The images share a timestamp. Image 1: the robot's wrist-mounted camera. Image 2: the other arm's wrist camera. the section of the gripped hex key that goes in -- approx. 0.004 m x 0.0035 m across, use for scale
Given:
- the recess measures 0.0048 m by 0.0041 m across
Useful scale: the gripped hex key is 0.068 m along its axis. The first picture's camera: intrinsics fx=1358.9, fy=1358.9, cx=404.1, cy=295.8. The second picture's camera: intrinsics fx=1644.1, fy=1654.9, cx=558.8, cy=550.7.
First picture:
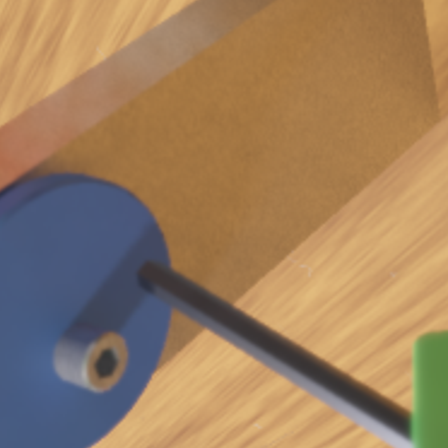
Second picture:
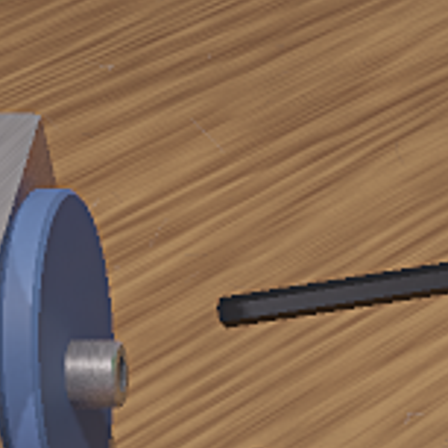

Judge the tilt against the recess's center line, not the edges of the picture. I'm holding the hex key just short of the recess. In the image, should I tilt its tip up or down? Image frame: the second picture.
Up

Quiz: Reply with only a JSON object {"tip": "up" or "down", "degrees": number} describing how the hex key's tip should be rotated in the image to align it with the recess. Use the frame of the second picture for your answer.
{"tip": "up", "degrees": 8.9}
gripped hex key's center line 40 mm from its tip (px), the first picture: (364, 405)
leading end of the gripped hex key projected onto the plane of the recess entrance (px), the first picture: (92, 255)
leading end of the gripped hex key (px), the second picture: (221, 313)
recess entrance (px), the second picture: (122, 374)
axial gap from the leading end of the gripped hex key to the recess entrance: 9.9 mm
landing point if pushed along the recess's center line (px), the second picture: (143, 312)
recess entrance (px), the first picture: (107, 363)

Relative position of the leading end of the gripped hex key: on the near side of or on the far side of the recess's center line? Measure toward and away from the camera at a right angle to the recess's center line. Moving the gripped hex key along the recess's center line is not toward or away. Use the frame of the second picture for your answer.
far side

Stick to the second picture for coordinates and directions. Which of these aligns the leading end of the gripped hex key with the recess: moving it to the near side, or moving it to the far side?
near side
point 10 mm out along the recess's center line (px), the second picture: (205, 375)
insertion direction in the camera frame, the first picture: [-0.82, -0.24, 0.52]

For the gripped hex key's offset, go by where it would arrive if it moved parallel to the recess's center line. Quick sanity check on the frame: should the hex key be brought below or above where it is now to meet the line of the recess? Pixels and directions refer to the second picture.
Below
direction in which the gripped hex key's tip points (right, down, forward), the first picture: [-0.68, -0.36, 0.64]

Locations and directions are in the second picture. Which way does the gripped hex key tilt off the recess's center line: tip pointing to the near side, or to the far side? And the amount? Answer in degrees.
far side, 8.6°

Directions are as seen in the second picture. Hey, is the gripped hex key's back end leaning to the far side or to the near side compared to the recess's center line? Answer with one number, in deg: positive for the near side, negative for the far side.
8.6
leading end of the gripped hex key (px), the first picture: (148, 273)
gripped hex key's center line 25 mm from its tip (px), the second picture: (410, 283)

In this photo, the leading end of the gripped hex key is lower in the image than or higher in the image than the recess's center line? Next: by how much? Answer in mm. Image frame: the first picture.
higher, 12.5 mm

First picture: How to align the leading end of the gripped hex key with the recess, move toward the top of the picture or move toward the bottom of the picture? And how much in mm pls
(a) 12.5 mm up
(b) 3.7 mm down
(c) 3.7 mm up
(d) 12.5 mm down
d

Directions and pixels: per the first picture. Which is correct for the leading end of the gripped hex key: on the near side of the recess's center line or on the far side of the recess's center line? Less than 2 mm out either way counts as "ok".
near side

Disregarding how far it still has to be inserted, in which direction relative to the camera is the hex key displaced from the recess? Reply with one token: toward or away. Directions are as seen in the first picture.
toward
